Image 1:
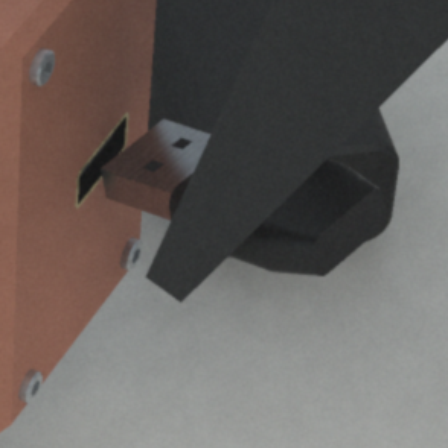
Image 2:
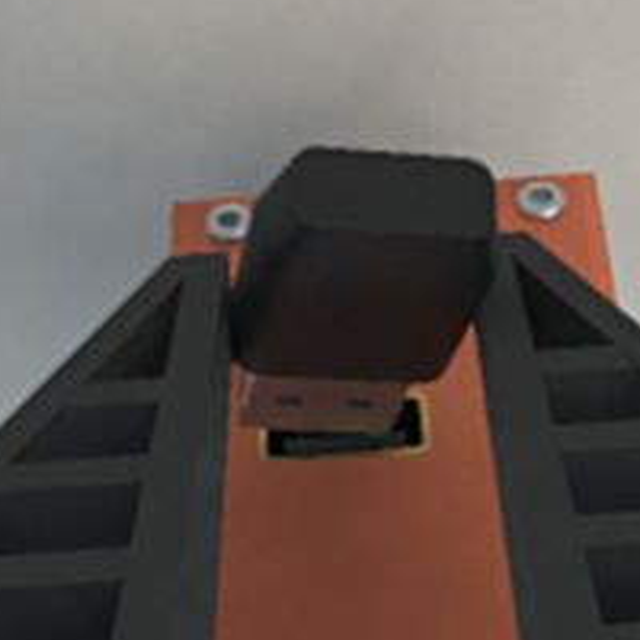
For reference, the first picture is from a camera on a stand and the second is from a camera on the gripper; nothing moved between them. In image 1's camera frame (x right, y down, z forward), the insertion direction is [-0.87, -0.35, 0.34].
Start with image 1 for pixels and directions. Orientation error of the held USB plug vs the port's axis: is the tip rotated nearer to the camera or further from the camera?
Further
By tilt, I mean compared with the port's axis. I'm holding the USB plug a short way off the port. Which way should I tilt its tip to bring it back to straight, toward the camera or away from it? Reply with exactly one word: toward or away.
toward
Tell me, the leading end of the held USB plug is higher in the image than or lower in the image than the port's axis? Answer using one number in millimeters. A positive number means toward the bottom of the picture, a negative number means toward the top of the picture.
-1.5
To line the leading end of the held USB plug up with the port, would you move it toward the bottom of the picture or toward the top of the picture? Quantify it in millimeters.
Down, 1.5 mm
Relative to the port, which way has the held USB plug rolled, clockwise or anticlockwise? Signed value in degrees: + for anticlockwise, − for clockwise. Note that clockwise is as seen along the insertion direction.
0
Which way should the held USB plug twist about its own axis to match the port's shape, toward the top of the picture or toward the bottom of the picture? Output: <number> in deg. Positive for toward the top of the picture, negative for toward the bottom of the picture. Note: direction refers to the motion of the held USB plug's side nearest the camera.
0
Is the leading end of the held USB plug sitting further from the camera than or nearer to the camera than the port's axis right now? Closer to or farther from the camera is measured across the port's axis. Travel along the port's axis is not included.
Further
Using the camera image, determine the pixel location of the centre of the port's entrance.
(101, 160)
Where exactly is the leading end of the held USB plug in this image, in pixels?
(134, 158)
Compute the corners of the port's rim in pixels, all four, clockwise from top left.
(126, 114), (124, 146), (77, 206), (78, 174)
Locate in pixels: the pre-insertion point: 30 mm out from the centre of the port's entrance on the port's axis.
(330, 242)
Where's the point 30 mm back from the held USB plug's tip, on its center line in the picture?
(332, 226)
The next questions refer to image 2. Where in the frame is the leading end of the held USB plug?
(312, 405)
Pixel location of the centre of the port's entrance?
(344, 427)
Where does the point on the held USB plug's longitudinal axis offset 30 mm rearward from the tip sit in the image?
(386, 212)
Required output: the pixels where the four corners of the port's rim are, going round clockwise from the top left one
(265, 407), (420, 396), (424, 447), (266, 458)
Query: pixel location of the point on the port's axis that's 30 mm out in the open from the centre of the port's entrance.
(313, 157)
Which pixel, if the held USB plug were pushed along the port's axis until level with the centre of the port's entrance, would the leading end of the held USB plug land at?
(315, 429)
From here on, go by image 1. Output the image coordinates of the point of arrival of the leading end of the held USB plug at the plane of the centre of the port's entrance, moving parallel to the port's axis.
(110, 149)
